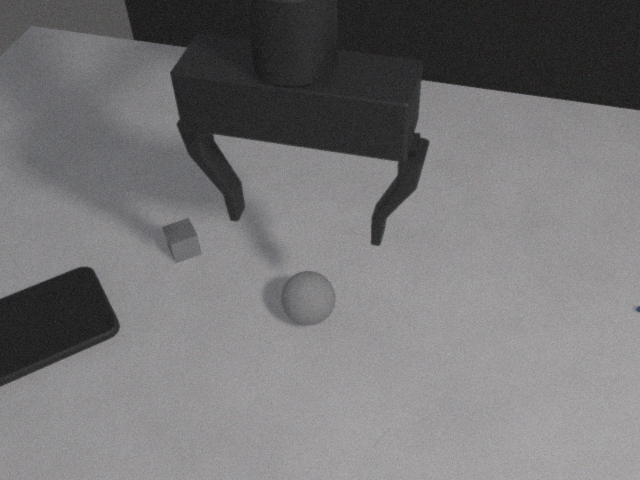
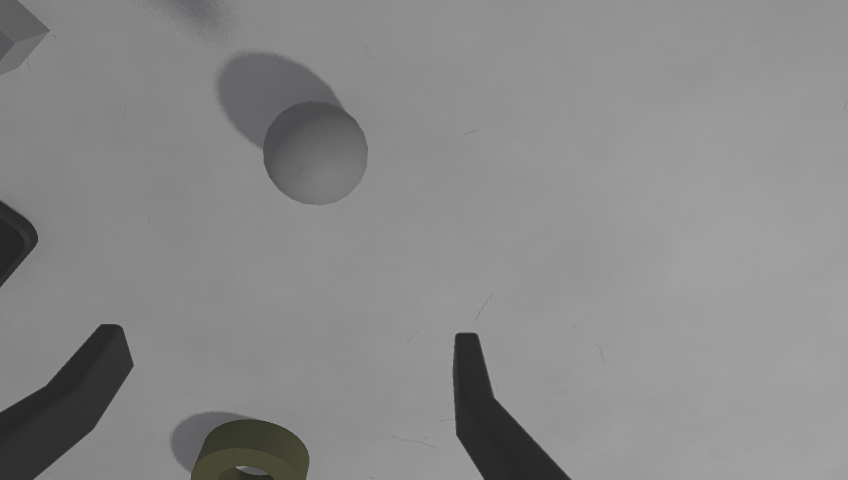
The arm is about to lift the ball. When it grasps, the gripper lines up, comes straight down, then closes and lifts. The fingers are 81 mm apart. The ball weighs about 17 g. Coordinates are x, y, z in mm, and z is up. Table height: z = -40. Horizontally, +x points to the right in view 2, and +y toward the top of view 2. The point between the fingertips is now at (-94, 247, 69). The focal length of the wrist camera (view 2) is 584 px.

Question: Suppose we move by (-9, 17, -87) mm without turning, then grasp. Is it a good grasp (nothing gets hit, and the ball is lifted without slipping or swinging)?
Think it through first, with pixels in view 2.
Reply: Open fingertips: (195, 152) and (419, 158)
Their height above the table: 22 mm
Way in: clear.
The fingers overlap it by 16 mm from their tips.
Width at the pads: 36 mm
Once gripped, the pads press on it about 10° from head-on.
Weight: about 17 g
Center of mass: (316, 153), 1 mm horizontally from the middle of where it's gripped
The pads can hold that.
Answer: Yes.
